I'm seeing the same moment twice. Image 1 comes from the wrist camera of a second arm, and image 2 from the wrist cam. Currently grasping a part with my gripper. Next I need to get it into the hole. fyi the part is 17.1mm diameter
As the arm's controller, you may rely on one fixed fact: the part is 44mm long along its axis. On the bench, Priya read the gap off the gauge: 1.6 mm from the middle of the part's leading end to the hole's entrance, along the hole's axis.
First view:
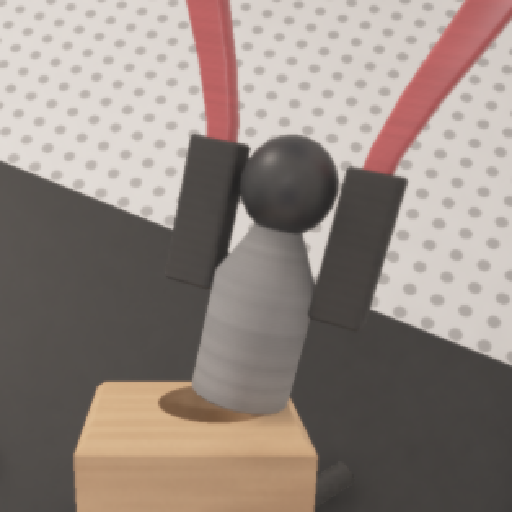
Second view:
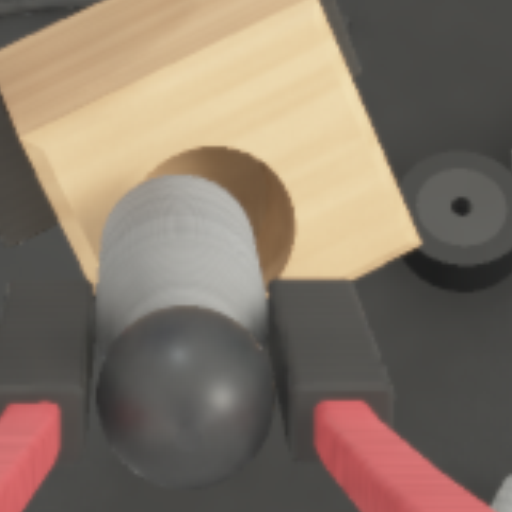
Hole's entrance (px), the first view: (215, 402)
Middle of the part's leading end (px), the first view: (238, 395)
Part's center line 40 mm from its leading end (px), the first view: (295, 160)
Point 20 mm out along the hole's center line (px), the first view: (217, 290)
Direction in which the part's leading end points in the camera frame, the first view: [-0.19, 0.91, 0.36]
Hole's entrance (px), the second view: (209, 233)
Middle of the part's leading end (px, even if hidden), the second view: (177, 245)
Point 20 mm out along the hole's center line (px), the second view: (255, 295)
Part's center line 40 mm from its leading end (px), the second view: (187, 417)
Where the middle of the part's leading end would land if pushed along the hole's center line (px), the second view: (174, 241)
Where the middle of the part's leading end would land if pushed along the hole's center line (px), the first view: (238, 404)
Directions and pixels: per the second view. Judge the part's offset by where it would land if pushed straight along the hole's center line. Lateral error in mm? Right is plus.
-4 mm
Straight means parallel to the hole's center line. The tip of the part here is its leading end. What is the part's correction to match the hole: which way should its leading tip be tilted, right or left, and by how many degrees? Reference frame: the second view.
Left, 11 degrees
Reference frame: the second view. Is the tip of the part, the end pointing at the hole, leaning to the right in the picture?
Yes
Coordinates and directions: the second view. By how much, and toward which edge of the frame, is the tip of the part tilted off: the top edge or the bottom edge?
2° toward the top edge
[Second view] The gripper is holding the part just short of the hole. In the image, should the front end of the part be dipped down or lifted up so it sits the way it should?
down
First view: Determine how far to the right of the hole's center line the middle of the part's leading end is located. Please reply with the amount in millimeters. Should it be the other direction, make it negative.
4
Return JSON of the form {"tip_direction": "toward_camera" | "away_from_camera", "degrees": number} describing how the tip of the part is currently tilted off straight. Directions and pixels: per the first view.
{"tip_direction": "away_from_camera", "degrees": 2}
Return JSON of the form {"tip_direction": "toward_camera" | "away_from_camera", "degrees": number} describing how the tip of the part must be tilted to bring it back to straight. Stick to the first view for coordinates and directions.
{"tip_direction": "toward_camera", "degrees": 2}
